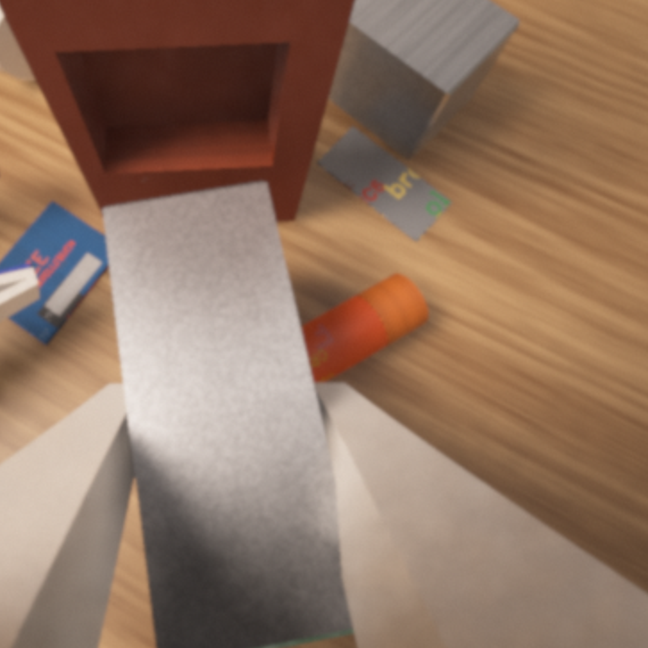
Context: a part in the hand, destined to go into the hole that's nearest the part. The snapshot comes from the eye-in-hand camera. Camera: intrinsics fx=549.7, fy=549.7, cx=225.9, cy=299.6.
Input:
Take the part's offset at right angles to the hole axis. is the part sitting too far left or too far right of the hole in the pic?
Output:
too far right
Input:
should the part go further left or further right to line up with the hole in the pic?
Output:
further left
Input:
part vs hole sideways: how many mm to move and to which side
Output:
0.8 mm, left
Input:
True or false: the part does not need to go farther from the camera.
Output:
True
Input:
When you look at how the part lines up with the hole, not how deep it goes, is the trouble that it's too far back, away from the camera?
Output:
Yes
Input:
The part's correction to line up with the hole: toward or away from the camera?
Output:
Toward
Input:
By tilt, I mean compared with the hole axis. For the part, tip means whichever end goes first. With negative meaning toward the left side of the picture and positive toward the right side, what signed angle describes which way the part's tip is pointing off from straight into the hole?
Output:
-7°
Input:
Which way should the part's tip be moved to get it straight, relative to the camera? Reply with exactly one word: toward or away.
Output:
toward
